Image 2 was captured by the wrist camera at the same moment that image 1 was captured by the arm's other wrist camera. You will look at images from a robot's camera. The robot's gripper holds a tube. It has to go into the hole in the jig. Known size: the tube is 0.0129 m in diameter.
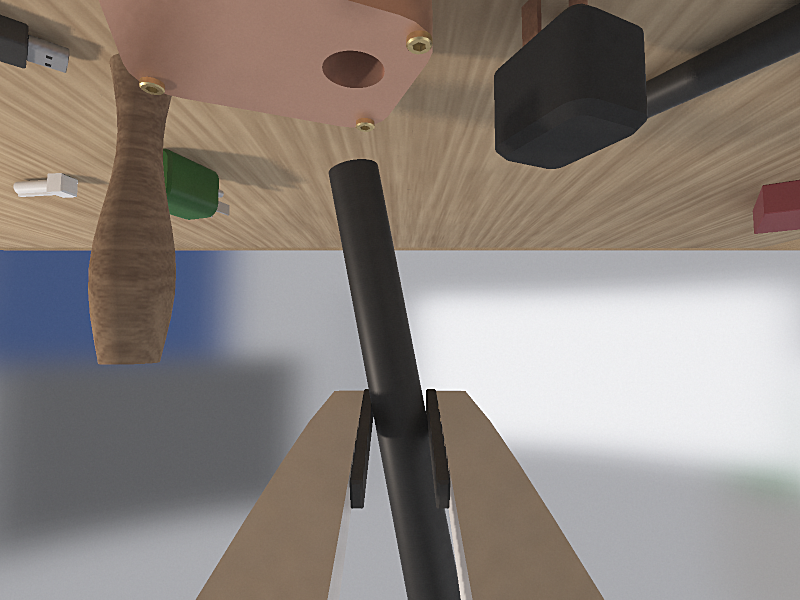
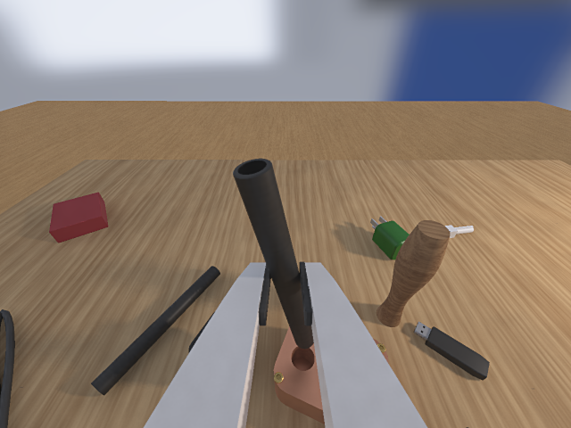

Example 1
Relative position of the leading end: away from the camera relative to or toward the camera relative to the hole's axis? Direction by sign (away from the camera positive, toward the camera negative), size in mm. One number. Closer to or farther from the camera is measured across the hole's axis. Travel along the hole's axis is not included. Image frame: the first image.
2
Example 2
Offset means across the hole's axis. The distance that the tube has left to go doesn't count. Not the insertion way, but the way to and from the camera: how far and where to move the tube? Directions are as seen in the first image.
2 mm closer to the camera
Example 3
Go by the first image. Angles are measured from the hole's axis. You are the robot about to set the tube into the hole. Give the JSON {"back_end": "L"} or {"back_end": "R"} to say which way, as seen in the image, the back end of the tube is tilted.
{"back_end": "R"}
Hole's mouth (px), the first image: [353, 70]
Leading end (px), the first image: [353, 169]
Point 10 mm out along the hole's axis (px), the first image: [353, 107]
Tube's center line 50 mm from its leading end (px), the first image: [389, 361]
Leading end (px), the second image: [304, 337]
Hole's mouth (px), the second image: [302, 357]
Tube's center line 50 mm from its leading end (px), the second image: [290, 291]
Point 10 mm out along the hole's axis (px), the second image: [303, 351]
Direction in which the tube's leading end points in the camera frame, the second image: [0.19, 0.77, 0.60]
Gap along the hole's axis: 26 mm
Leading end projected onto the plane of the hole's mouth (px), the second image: [302, 354]
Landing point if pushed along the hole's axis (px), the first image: [354, 74]
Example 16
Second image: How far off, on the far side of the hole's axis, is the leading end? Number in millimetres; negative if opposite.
2
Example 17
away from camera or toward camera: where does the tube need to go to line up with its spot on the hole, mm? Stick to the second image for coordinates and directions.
toward camera, 2 mm
